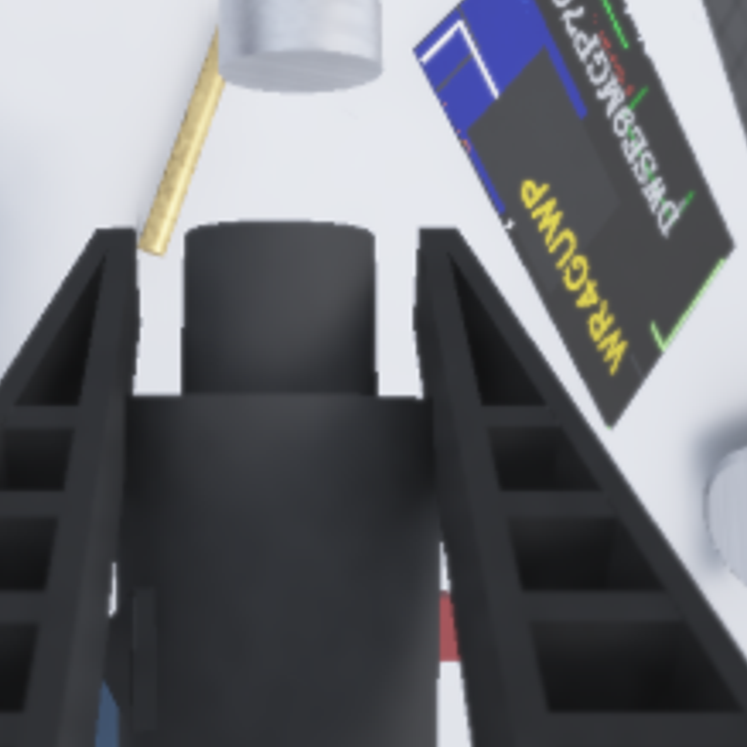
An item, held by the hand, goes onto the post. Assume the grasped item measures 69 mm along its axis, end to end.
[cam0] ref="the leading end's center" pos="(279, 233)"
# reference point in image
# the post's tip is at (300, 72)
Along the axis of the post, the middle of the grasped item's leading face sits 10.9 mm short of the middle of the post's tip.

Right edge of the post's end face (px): (382, 72)
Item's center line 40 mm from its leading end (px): (277, 702)
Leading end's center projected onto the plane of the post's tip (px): (278, 119)
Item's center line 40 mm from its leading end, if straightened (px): (283, 703)

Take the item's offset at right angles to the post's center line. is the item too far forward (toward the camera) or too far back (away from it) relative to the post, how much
too far back, 16.9 mm

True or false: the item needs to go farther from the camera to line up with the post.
False

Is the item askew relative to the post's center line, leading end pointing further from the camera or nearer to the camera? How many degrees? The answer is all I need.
Nearer, 1°
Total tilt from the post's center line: 1°
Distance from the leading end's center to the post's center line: 17.0 mm
